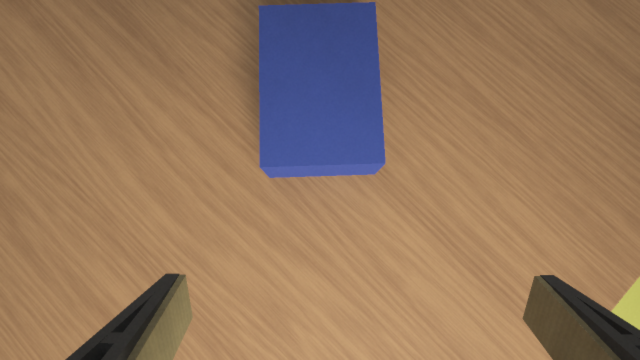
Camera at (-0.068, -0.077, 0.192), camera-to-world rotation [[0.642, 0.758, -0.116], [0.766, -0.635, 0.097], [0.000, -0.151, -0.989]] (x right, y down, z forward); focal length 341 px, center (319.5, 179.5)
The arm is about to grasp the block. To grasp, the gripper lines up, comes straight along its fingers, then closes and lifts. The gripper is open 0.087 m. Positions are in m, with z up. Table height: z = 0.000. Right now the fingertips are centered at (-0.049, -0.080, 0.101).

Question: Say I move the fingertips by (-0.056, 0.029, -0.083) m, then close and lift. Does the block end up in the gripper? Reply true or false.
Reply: true
